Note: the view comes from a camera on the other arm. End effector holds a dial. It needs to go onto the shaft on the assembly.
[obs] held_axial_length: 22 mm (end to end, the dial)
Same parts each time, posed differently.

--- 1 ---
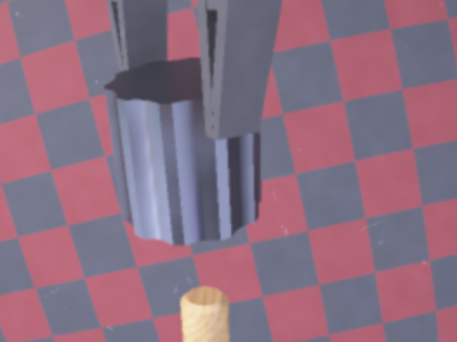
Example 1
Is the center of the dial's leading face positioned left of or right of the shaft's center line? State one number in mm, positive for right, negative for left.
-1.4

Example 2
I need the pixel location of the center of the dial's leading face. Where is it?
[191, 207]

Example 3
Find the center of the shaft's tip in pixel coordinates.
[204, 296]

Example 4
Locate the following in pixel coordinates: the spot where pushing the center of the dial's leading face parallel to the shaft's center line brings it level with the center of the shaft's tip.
[196, 298]

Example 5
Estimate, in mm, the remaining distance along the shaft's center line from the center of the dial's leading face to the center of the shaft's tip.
17.8 mm

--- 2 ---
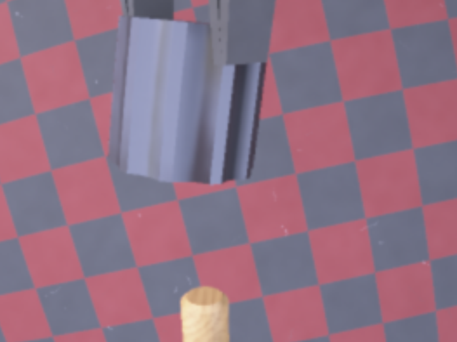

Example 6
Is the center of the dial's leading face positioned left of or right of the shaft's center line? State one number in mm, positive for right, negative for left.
-2.9

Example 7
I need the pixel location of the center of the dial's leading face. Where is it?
[181, 163]

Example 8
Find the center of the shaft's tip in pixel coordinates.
[204, 296]

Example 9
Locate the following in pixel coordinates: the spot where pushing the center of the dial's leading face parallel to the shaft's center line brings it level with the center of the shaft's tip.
[188, 302]

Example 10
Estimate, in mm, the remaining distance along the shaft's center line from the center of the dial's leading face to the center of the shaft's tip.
26.0 mm

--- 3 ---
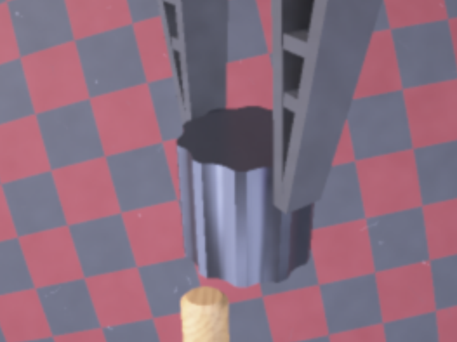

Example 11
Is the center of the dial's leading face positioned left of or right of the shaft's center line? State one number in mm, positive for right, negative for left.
+8.1

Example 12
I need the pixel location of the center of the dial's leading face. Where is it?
[247, 244]

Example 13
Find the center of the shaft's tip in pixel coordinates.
[204, 296]

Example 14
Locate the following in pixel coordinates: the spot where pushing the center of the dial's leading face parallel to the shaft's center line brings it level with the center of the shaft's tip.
[247, 281]

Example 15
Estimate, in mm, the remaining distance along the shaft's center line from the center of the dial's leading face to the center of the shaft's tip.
7.6 mm

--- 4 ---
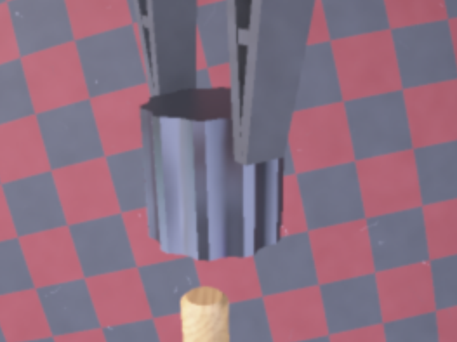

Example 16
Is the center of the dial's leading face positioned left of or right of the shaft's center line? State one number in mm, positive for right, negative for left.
+2.5

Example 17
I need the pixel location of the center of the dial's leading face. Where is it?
[215, 228]

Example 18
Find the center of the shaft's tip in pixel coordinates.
[204, 296]

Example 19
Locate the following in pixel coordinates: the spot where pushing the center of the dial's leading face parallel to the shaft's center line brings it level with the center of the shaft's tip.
[217, 291]

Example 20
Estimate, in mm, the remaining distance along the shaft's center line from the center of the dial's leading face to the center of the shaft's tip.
12.7 mm

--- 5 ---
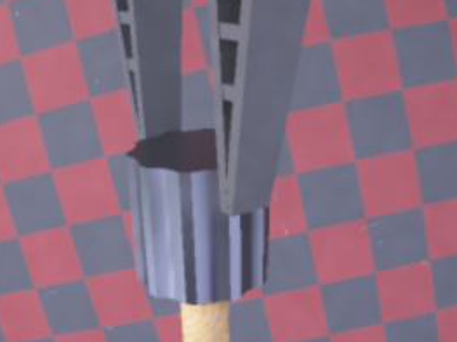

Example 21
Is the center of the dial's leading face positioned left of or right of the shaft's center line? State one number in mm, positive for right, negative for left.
0.0

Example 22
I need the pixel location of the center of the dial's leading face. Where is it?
[203, 269]

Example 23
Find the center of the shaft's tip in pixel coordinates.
[204, 296]

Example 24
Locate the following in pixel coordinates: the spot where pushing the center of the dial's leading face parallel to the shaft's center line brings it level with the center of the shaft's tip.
[204, 296]

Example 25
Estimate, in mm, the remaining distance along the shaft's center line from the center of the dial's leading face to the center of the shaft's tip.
5.5 mm
